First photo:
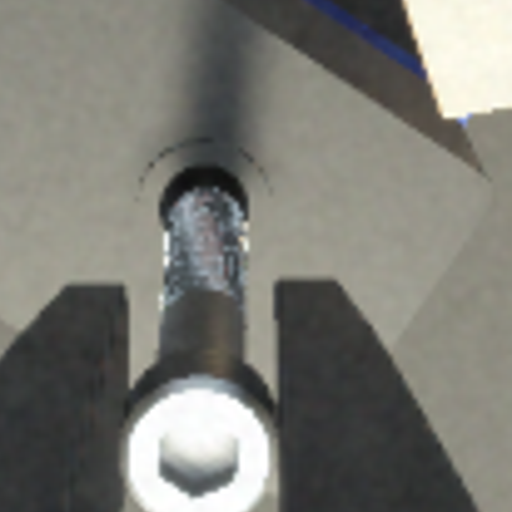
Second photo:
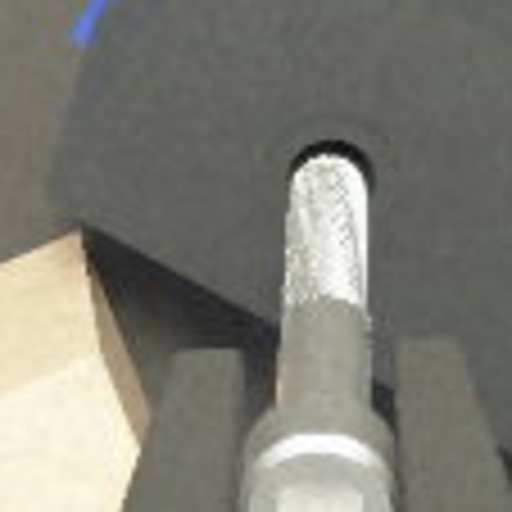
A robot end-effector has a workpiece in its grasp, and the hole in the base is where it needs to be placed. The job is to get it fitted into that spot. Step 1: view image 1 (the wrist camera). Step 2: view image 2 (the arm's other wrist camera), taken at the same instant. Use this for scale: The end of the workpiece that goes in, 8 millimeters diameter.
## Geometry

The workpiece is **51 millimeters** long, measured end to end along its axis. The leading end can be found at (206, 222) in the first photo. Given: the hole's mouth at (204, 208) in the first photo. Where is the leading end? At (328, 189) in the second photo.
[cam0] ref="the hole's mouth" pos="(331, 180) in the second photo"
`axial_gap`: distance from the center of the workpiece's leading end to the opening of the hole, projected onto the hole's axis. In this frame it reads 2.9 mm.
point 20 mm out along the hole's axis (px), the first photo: (199, 268)
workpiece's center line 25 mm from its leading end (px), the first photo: (203, 321)
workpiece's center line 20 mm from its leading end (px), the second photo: (325, 293)
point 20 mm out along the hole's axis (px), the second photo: (331, 293)
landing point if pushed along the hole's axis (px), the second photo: (328, 174)
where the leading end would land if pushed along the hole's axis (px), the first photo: (207, 214)
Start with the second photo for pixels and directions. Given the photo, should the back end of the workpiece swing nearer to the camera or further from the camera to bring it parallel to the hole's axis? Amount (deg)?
4° further
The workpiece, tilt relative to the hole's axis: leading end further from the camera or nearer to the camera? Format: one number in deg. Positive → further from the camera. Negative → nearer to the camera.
4
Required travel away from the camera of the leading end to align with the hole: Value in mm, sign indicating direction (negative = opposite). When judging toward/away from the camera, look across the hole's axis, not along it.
0.7
